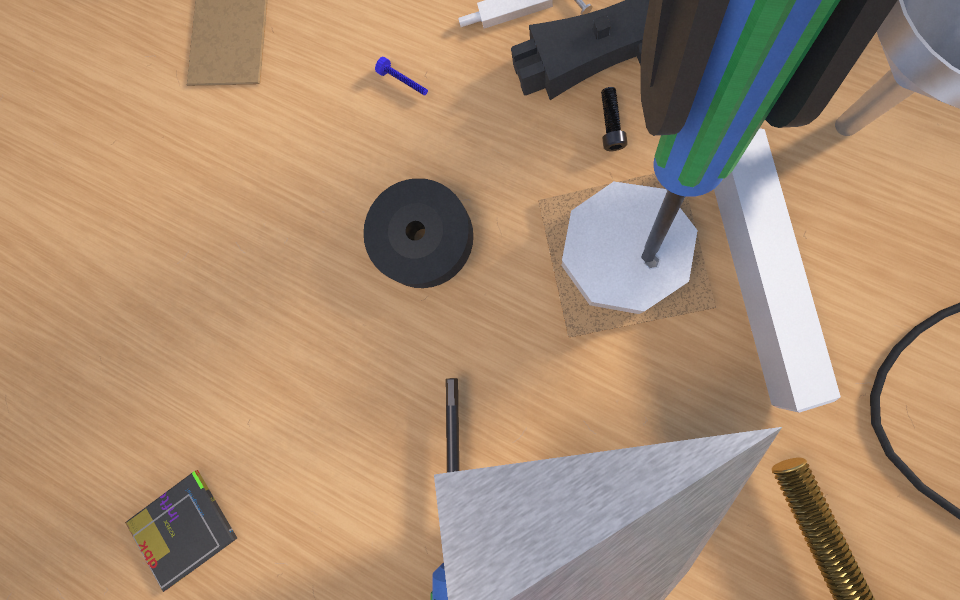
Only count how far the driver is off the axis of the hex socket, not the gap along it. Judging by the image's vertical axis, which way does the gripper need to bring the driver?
Down

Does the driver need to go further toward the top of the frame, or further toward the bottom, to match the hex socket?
Further toward the bottom

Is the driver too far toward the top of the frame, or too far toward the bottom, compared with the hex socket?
Too far toward the top

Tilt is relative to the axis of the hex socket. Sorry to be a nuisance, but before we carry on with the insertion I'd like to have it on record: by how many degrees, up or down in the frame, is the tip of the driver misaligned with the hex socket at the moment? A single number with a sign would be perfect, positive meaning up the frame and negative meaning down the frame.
-7°

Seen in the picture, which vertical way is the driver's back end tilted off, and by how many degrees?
Up, 7°

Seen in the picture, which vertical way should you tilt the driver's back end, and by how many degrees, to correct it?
Down, 7°

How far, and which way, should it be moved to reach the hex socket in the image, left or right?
1.9 mm right

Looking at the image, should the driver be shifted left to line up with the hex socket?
No
